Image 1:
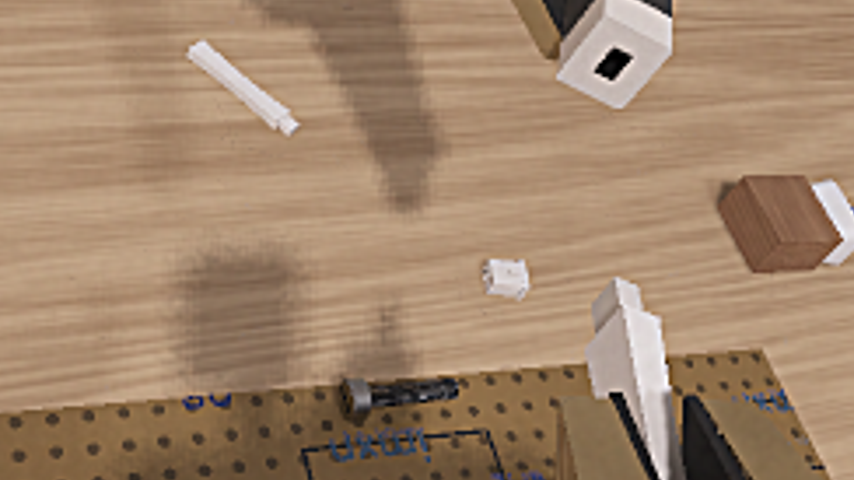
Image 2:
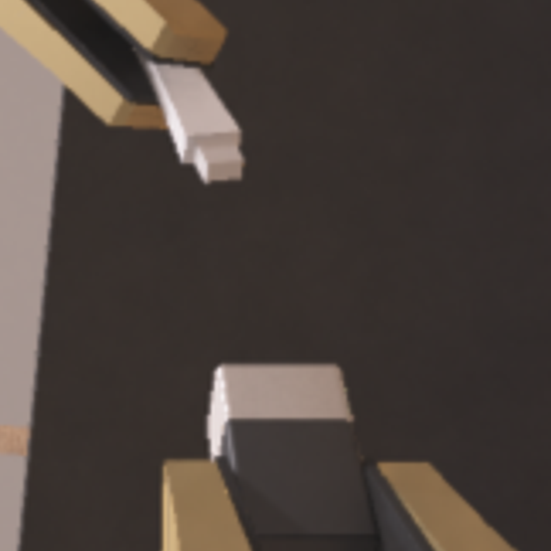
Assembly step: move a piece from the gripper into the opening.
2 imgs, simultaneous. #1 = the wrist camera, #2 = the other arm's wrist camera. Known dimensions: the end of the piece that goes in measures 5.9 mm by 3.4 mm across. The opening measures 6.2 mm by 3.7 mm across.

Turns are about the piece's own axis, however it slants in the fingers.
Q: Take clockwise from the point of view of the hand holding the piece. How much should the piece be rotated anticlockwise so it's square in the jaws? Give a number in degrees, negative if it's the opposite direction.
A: 26
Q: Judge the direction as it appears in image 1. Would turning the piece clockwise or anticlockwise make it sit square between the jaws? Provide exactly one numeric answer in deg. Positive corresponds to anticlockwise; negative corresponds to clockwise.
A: 26
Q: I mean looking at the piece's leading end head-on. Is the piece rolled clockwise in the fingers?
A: No
